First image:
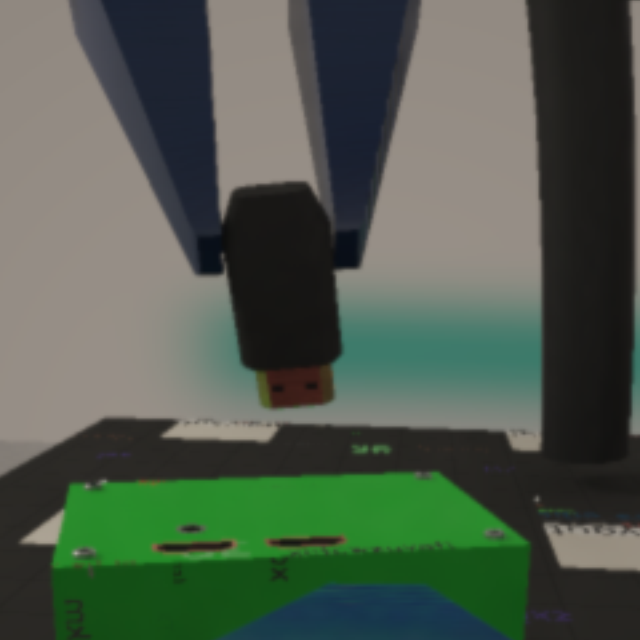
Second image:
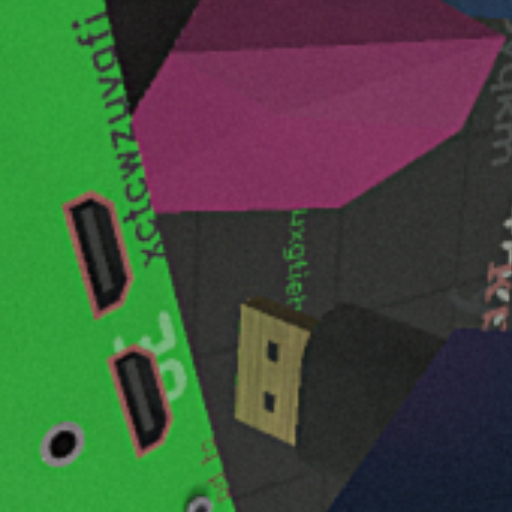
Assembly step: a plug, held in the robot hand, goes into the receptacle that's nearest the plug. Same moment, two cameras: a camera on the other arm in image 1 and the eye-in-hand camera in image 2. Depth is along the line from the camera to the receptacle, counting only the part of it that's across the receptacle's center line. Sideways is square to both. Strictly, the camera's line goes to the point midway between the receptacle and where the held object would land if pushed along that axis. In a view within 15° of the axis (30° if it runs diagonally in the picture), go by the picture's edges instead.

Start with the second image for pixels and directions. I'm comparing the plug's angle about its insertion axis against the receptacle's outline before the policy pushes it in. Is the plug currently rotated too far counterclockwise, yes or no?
No.

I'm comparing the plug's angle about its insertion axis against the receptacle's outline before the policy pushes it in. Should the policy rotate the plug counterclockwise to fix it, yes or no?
Yes.

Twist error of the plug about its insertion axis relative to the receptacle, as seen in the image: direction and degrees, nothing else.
clockwise 12°

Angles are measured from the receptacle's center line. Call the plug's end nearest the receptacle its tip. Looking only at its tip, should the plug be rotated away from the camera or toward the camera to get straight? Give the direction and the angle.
Away from the camera, 17°

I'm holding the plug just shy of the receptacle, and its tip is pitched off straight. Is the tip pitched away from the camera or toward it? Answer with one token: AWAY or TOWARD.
TOWARD

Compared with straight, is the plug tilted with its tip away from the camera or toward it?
It's tilted with its tip toward the camera.

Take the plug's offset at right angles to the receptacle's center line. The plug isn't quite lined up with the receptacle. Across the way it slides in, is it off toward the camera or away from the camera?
away

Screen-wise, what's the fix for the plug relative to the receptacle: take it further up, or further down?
Take it further up on the screen.
